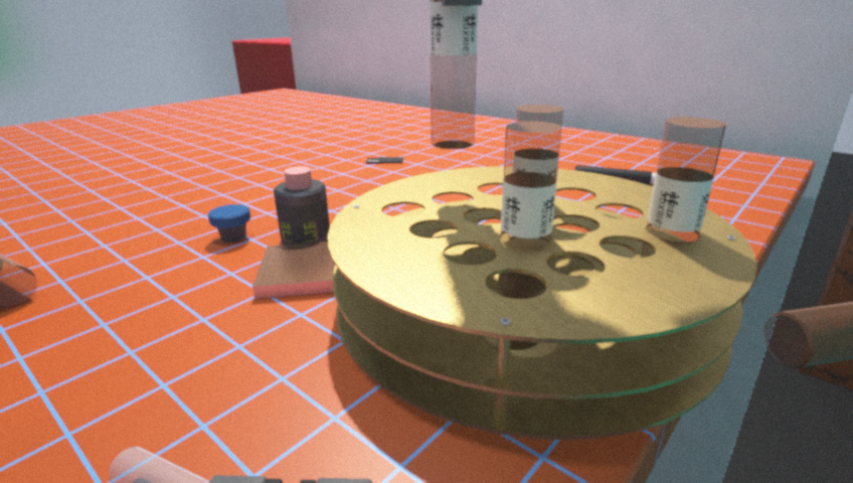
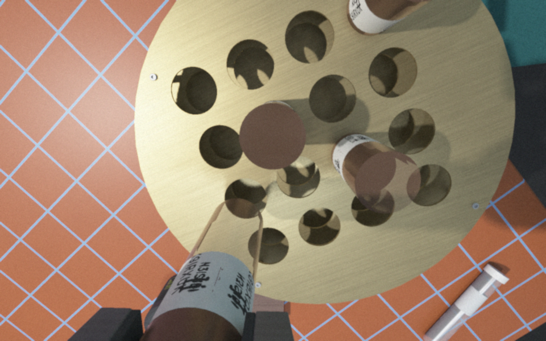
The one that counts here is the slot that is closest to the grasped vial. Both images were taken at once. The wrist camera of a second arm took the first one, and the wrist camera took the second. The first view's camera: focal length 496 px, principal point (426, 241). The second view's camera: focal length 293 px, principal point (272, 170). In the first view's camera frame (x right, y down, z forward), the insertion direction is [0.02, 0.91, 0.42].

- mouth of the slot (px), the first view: (452, 198)
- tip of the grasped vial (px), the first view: (452, 144)
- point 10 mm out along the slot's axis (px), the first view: (452, 183)
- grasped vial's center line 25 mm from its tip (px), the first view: (453, 104)
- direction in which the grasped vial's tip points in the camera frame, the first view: [0.02, 0.91, 0.42]
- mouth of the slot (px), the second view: (245, 198)
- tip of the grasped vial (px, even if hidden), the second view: (237, 222)
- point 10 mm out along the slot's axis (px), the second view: (243, 204)
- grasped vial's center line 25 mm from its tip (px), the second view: (229, 245)
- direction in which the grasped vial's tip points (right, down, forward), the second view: [0.02, -0.25, 0.97]
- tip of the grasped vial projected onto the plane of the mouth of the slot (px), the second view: (245, 199)
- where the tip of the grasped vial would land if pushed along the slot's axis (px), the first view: (452, 198)
